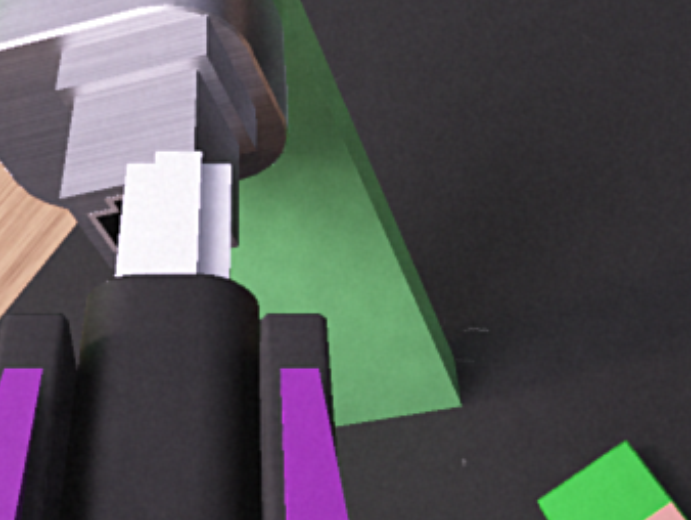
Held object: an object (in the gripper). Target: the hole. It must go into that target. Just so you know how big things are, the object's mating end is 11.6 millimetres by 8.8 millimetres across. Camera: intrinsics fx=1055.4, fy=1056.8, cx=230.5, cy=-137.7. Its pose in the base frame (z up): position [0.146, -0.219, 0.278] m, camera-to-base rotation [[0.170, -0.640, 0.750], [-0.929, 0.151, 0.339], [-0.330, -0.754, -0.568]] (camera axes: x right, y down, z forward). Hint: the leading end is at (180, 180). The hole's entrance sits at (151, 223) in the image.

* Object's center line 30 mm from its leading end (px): (164, 457)
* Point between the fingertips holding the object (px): (168, 363)
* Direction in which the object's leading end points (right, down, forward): [0.01, -0.61, 0.79]
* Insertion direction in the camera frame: [0.00, -0.60, 0.80]
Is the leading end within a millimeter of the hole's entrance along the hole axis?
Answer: No
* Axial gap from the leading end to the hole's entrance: 4 mm
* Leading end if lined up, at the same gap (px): (149, 251)
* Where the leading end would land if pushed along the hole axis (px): (181, 151)
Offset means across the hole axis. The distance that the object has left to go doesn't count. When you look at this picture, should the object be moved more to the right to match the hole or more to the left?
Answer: left
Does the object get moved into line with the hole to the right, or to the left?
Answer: left
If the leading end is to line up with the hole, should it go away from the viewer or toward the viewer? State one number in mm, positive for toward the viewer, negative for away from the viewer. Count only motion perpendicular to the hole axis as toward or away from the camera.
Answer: -14
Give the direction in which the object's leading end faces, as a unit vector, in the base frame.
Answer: [0.99, 0.17, 0.01]
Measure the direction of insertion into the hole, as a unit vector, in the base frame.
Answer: [0.98, 0.18, 0.00]
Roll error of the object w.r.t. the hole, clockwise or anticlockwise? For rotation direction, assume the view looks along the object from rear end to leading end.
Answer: Clockwise
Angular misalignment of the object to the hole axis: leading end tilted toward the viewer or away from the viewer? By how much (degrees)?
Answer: Toward, 1 deg
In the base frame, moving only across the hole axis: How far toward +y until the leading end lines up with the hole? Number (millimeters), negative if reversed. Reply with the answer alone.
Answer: 8
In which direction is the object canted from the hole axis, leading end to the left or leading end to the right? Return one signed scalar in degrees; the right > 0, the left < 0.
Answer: 0
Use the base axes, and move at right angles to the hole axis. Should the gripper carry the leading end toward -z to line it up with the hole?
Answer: Yes
